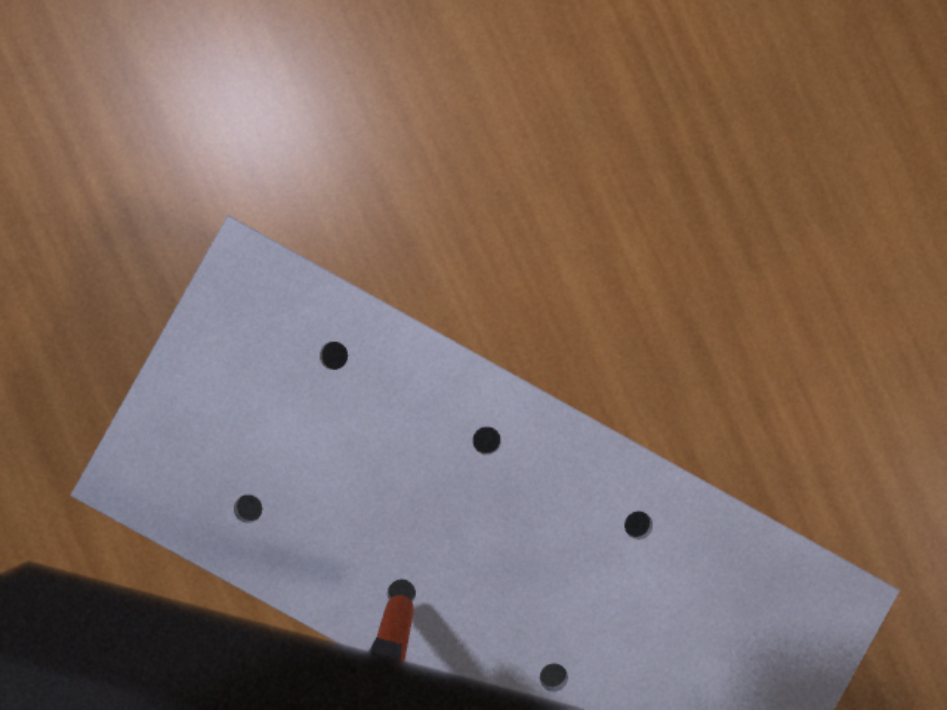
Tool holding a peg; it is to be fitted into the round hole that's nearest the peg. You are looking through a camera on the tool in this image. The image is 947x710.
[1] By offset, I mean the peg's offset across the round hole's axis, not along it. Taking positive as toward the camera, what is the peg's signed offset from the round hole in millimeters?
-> +1.0 mm
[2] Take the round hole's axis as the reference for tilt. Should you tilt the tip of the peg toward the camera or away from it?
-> toward
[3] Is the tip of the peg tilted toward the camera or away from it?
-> away
